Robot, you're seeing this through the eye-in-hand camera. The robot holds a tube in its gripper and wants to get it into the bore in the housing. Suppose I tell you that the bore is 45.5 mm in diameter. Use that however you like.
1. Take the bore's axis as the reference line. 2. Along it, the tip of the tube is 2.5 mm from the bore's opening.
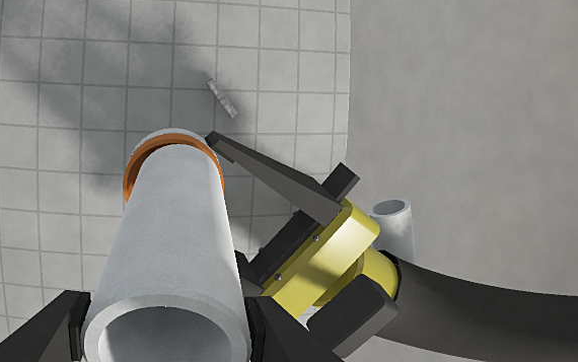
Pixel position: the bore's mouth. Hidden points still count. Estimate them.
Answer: (173, 187)
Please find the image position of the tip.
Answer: (178, 183)
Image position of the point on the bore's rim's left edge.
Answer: (126, 187)
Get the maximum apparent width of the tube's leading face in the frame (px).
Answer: 83 px
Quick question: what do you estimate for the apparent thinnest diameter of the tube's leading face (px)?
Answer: 76 px
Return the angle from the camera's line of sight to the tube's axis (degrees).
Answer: 20.6°
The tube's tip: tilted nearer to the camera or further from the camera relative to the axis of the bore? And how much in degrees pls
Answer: further, 0.2°
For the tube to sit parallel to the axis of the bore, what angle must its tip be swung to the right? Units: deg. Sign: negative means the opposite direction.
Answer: -2.2
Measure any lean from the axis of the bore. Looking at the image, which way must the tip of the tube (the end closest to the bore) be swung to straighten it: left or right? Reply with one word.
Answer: left
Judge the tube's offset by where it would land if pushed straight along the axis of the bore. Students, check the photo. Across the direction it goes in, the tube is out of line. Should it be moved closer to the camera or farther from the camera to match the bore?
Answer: Farther
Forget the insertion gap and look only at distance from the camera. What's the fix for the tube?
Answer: Move it away from the camera.
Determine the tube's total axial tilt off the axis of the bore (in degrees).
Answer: 2.2°
